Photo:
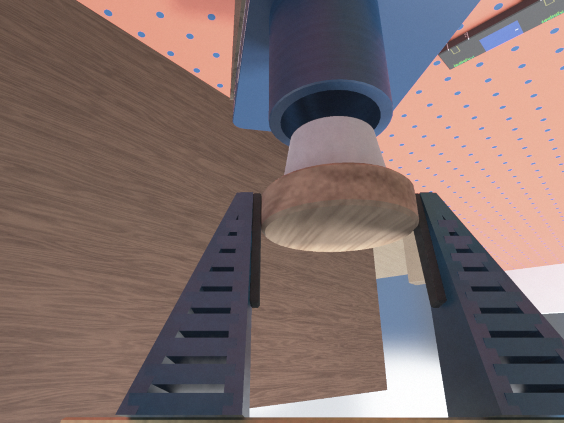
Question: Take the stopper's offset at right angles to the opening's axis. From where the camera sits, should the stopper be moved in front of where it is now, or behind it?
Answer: behind
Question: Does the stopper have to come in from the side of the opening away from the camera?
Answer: No
